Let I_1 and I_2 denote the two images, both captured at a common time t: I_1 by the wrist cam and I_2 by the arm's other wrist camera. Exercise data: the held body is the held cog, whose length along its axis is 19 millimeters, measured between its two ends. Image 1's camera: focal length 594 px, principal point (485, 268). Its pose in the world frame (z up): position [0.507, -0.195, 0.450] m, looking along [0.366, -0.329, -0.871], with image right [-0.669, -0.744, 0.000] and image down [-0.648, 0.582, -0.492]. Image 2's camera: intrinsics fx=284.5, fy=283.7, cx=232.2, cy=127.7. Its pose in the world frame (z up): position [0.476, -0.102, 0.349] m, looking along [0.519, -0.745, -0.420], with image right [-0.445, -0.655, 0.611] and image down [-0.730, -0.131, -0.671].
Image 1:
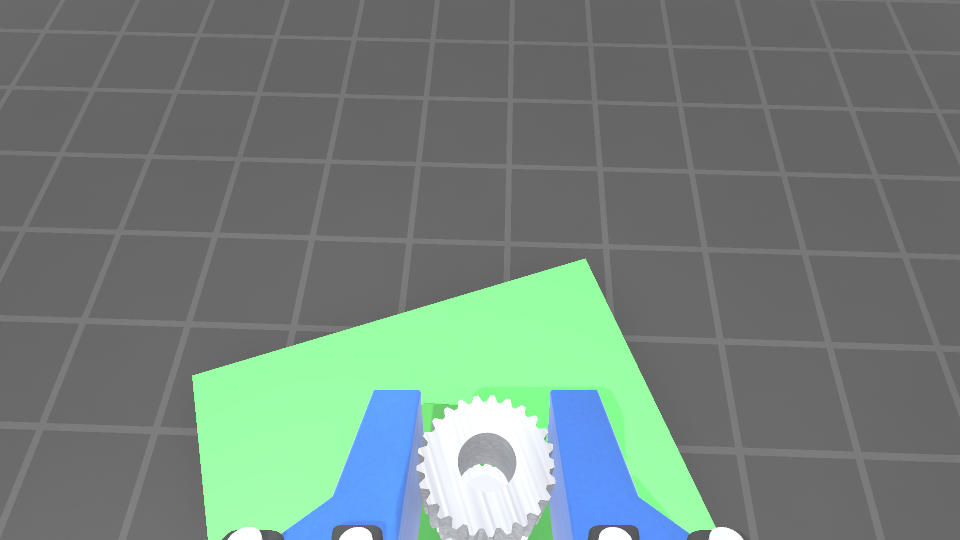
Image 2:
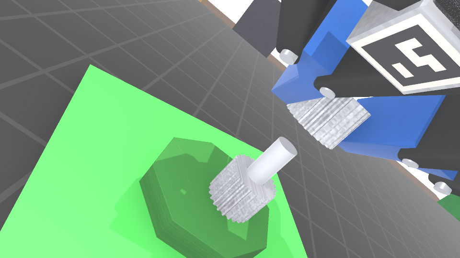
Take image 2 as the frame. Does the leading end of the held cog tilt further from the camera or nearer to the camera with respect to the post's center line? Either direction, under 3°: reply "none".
nearer
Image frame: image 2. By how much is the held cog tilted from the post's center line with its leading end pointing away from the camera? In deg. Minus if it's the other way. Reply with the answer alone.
-6
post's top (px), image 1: (483, 498)
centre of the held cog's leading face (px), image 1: (483, 489)
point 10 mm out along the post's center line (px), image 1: (483, 491)
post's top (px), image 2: (288, 145)
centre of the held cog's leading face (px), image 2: (309, 126)
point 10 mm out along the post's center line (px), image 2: (305, 130)
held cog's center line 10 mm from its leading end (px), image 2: (327, 108)
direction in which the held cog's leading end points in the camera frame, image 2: [-0.65, 0.69, 0.33]
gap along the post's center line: 12.3 mm
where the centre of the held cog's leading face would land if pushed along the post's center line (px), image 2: (288, 145)
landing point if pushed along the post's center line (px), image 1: (483, 498)
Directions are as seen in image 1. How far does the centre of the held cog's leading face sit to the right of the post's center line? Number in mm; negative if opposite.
0.0
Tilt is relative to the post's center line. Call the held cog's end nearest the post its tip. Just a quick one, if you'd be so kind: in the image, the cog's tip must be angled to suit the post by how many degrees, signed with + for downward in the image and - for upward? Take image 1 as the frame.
-5°
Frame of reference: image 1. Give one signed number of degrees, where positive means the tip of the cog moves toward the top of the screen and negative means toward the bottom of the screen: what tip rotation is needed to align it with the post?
5
